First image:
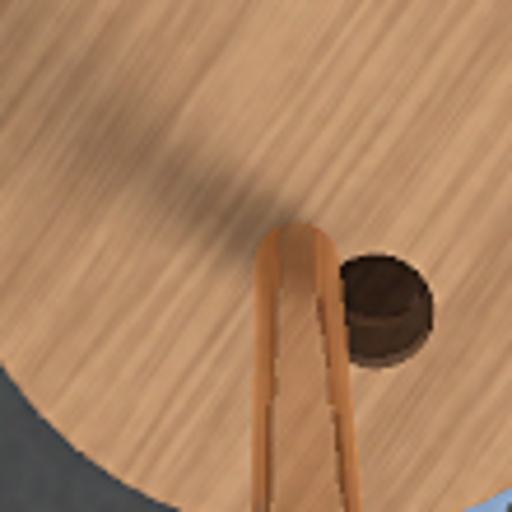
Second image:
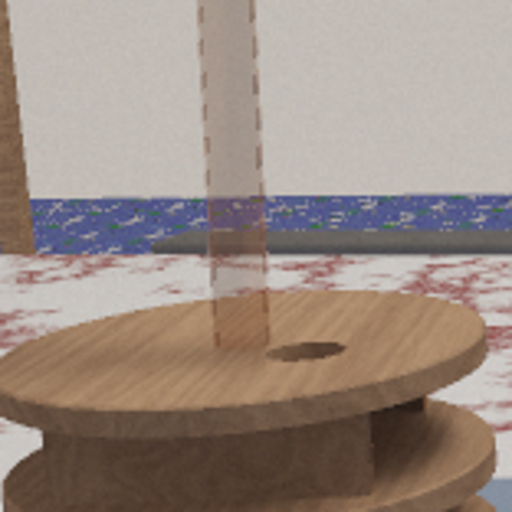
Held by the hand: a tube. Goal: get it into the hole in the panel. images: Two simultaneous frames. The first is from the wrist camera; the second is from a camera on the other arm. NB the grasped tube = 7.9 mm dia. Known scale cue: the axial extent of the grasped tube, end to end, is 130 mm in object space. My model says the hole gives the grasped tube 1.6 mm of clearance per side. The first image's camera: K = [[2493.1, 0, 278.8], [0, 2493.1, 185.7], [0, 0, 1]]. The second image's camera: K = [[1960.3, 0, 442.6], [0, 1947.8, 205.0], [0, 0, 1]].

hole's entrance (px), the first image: (375, 311)
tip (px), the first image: (296, 262)
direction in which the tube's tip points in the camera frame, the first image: [0.00, -0.25, 0.97]
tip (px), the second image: (242, 343)
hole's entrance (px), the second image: (305, 351)
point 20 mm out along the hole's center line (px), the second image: (292, 209)
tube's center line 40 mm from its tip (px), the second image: (228, 57)
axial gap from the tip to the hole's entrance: 0.2 cm
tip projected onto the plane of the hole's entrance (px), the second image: (243, 353)
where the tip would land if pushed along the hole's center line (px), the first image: (297, 259)
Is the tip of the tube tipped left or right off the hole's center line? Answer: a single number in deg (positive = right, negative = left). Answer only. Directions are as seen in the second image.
-2.8
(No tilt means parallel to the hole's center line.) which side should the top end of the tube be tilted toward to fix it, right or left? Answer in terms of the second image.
left
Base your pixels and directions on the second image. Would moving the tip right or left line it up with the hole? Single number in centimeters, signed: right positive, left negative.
0.9
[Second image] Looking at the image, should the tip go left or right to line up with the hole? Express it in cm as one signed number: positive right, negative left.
0.9
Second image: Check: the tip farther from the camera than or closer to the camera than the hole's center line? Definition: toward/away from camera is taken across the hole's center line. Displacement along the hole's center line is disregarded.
farther
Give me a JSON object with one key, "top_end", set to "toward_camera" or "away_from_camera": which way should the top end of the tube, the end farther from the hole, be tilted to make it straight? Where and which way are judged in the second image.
{"top_end": "away_from_camera"}
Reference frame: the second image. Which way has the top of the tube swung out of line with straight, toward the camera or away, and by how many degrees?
Toward the camera, 2.8°
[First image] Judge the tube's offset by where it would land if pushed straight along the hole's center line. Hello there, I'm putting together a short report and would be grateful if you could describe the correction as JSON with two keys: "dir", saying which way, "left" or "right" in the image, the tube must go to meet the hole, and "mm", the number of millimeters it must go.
{"dir": "right", "mm": 7}
